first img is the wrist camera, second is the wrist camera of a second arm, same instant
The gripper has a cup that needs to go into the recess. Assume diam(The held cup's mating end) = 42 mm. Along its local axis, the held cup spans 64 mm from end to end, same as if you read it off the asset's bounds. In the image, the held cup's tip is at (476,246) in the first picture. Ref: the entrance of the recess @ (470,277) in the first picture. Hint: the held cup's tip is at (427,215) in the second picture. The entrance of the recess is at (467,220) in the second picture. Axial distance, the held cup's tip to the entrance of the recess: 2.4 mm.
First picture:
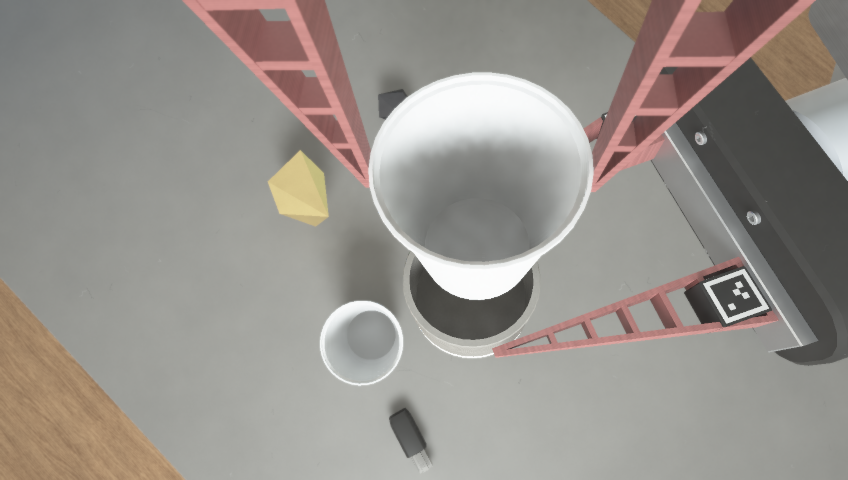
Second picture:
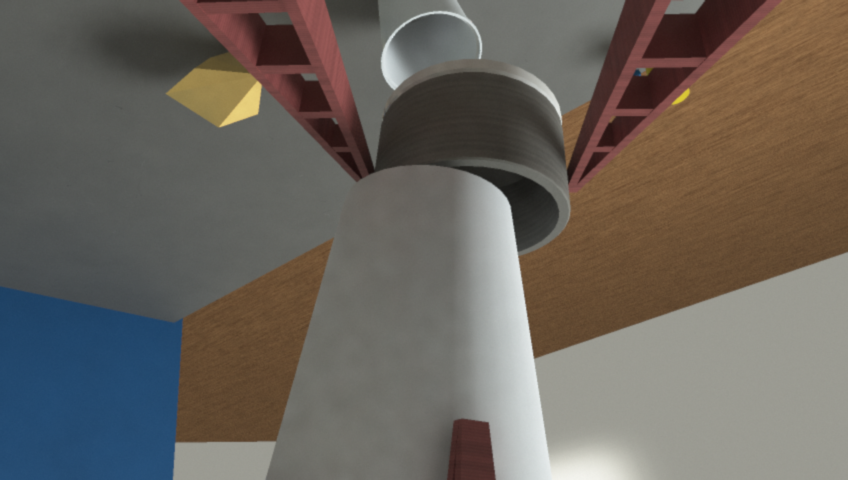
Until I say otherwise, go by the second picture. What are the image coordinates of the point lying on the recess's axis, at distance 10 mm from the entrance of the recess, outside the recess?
(466,253)
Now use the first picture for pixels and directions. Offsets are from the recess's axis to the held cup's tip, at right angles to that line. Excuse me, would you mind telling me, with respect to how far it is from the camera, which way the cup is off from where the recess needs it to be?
Too far from the camera
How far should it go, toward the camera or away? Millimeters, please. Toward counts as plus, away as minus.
+11.9 mm
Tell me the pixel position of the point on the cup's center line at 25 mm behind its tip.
(476,221)
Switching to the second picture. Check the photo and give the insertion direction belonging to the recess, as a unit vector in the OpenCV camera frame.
[0.06, -0.88, 0.47]
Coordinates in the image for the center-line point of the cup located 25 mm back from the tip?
(421,308)
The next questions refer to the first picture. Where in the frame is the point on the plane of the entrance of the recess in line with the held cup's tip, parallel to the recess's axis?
(476,248)
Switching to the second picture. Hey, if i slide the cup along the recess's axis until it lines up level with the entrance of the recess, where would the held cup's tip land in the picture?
(427,207)
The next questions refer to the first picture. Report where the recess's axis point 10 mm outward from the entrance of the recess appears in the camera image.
(470,269)
